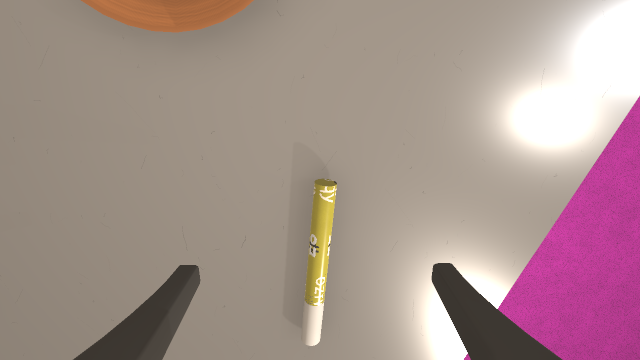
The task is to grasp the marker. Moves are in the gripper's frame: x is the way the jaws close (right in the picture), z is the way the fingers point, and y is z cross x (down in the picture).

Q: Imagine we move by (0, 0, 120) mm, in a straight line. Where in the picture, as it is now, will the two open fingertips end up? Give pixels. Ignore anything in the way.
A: (257, 168) and (373, 167)

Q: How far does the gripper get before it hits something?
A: All the way
